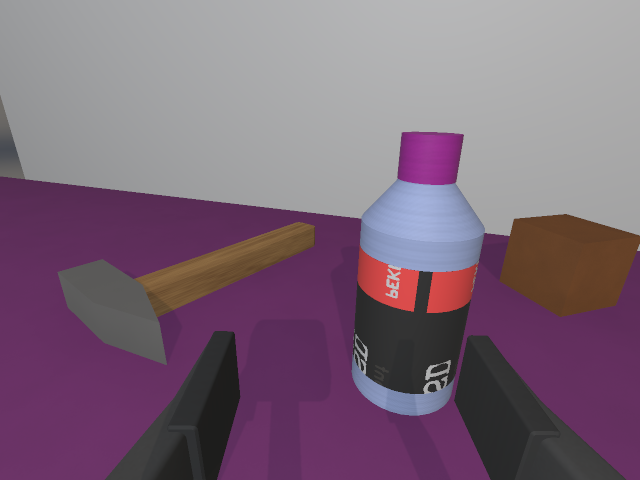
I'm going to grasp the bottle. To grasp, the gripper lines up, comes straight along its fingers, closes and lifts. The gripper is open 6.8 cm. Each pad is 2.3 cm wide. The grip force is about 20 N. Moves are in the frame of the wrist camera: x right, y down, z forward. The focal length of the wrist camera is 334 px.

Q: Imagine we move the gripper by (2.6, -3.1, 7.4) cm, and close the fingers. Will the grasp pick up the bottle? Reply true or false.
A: false

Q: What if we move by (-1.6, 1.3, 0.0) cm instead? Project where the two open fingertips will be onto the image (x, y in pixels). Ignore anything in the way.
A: (184, 407) and (406, 410)
